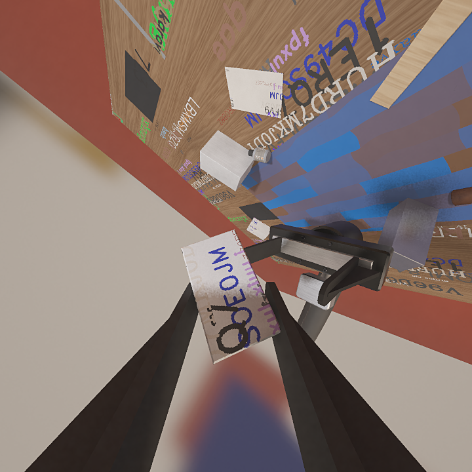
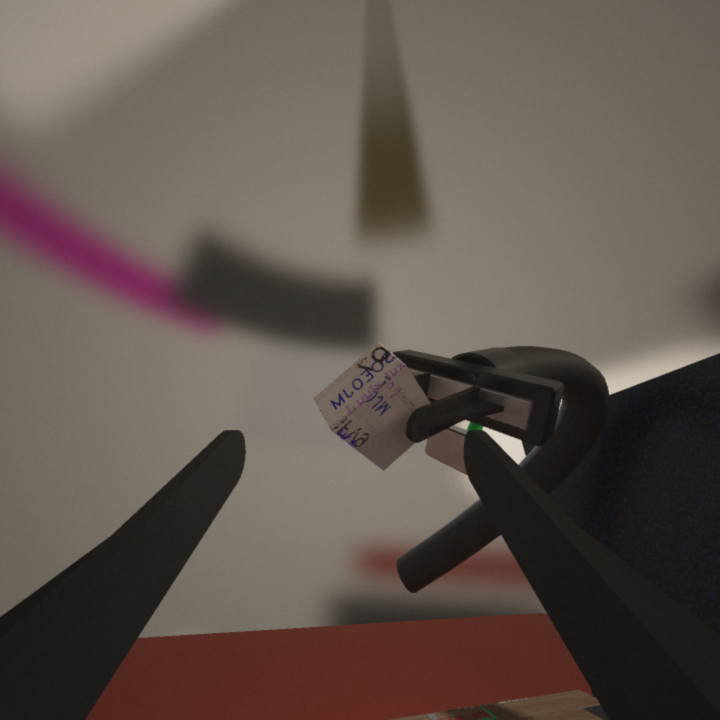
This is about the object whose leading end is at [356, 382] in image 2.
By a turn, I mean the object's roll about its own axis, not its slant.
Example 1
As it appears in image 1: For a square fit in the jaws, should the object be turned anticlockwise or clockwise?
clockwise

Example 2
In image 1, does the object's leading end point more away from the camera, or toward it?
away

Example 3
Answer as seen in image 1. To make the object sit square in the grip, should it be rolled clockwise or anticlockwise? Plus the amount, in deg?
clockwise, 22 degrees

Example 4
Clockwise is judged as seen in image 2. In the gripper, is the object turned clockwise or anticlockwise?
clockwise
